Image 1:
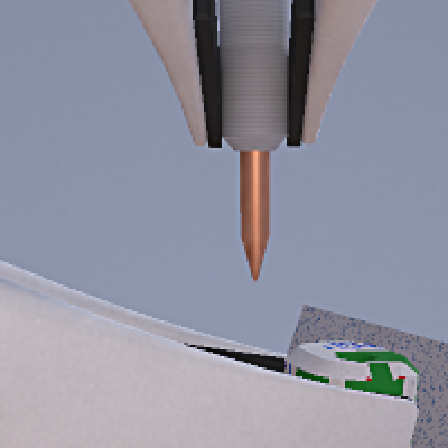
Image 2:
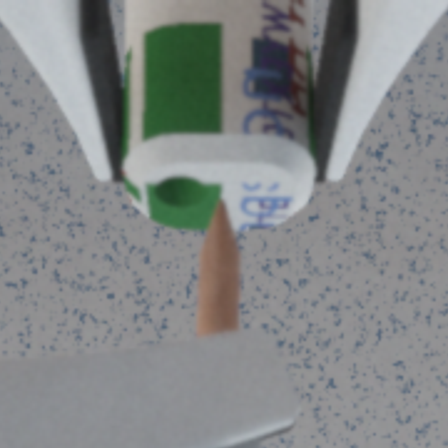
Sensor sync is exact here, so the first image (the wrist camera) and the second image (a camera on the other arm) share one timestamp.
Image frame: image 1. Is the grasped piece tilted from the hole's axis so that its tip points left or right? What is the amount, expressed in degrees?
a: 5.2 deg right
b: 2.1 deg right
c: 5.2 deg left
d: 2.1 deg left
b

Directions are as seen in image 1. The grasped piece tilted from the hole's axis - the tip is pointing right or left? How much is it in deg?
2.1 deg right

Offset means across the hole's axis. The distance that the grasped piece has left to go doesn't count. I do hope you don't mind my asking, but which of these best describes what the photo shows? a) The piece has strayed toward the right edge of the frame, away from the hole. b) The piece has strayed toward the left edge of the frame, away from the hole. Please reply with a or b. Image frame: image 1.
b

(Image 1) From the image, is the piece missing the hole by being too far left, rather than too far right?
Yes

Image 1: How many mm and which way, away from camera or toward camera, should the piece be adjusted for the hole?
1.3 mm away from the camera.

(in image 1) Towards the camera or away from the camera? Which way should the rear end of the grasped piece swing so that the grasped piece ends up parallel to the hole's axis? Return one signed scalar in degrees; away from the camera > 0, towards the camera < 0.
2.8

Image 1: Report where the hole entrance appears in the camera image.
[355, 357]

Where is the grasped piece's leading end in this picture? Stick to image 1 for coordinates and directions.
[255, 280]

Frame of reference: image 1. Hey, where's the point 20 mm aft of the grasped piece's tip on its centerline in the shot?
[254, 140]

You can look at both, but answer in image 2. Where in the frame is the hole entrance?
[181, 191]

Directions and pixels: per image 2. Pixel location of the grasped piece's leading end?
[222, 201]

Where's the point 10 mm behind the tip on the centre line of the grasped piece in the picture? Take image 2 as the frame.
[219, 283]

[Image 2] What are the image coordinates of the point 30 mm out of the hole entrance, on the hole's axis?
[179, 414]

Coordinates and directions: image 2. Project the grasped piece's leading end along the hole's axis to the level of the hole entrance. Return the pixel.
[222, 106]

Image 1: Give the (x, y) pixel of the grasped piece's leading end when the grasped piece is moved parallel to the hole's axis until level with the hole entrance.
[253, 354]

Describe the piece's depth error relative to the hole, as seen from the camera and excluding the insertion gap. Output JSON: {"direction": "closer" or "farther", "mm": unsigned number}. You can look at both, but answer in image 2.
{"direction": "closer", "mm": 16.0}

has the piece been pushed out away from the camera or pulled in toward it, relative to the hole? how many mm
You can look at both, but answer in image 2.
pulled in toward the camera, 16.0 mm

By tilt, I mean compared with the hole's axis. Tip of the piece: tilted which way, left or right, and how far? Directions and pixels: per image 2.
1.9° to the right

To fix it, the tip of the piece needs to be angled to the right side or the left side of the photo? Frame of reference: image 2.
It needs to be angled to the left side.
